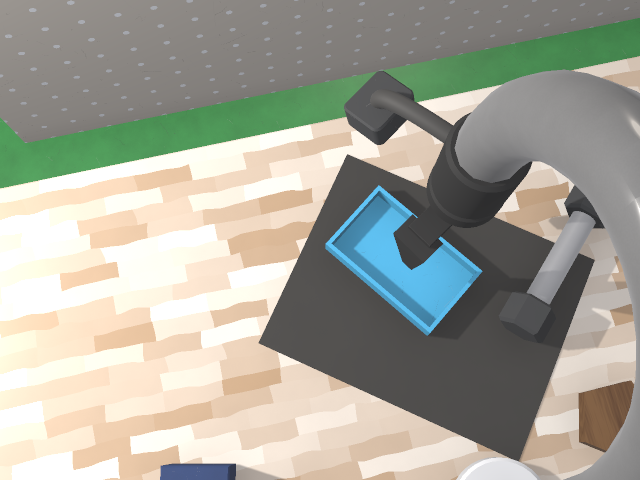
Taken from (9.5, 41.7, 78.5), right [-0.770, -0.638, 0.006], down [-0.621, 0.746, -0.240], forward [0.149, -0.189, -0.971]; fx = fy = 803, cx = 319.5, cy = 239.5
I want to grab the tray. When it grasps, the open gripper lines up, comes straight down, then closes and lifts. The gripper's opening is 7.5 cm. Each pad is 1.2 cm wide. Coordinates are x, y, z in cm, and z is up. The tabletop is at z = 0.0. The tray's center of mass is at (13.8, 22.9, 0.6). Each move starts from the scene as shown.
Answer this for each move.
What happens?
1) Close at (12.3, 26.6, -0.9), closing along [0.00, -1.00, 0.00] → A finger hits the tray on the way in.
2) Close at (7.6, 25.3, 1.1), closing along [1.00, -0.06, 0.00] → It's held firmly, and lifts cleanly.
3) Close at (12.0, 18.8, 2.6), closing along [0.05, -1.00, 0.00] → The fingers miss it, and close on air.
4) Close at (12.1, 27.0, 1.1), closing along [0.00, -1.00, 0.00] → It's held firmly, and lifts cleanly.
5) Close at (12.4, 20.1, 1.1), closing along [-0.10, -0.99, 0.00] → It's held firmly, and lifts cleanly.
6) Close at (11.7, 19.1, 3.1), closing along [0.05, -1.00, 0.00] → The fingers miss it, and close on air.
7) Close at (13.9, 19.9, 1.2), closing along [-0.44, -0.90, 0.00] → It's held firmly, and lifts cleanly.
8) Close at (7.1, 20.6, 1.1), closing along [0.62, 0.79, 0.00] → It's held firmly, and lifts cleanly.
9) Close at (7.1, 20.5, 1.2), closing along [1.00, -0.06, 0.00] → A finger hits the dumbbell on the way in.
